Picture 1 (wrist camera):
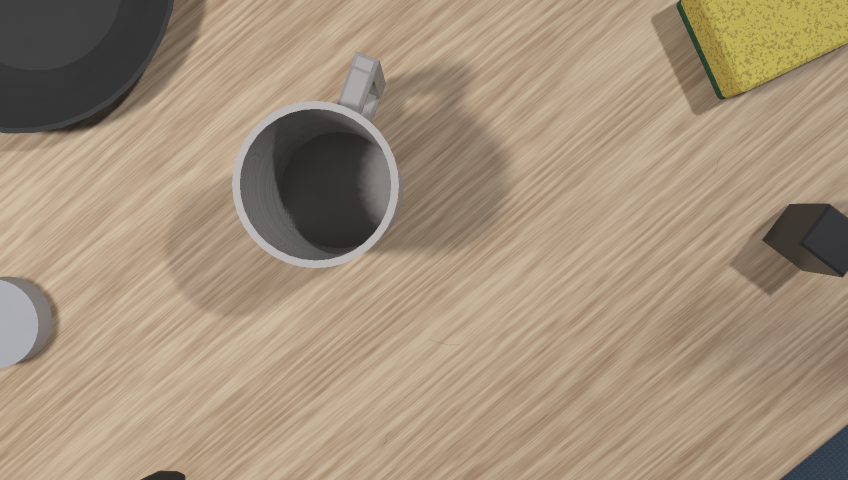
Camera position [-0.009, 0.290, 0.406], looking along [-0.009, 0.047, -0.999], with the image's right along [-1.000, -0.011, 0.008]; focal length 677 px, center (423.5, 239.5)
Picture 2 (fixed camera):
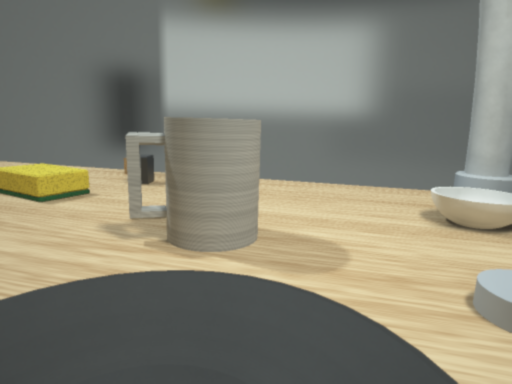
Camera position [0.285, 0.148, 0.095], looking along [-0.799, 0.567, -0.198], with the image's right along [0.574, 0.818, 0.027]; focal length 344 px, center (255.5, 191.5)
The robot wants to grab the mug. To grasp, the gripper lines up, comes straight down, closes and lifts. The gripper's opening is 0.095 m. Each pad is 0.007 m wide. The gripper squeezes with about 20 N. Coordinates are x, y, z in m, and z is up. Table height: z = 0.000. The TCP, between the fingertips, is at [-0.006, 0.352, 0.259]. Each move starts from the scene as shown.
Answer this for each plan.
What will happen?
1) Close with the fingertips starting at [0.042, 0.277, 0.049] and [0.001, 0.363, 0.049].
It's held firmly, and lifts cleanly.
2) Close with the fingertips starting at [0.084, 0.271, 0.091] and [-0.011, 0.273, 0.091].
It's held firmly, and lifts cleanly.
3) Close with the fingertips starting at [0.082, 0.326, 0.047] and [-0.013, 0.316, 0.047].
It slips out as the fingers close.
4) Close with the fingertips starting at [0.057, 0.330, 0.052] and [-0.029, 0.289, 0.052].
It slips out as the fingers close.
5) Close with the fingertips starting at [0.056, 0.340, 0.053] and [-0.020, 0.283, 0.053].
It slips out as the fingers close.
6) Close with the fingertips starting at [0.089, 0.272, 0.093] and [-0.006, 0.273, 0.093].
It's held firmly, and lifts cleanly.
